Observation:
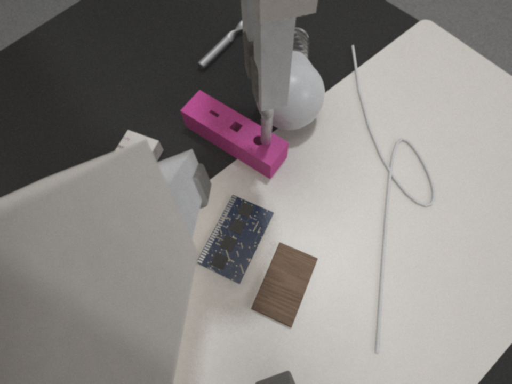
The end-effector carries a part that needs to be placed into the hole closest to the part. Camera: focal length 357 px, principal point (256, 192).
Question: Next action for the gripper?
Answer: Tilt the part's top 5° away from the viewer, pivoting on its bottom. Move the part 5 mm to the left and 2 mm away from the viewer. Then guide it straight in.
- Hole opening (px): (258, 140)
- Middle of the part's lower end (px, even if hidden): (265, 140)
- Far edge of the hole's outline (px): (258, 135)
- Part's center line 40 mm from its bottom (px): (267, 112)
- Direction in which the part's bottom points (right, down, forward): [0.00, 0.30, 0.95]
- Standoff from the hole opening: 2 mm
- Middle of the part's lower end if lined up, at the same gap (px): (258, 138)
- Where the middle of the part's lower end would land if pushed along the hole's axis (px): (265, 142)
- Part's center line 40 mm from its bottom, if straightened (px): (266, 108)
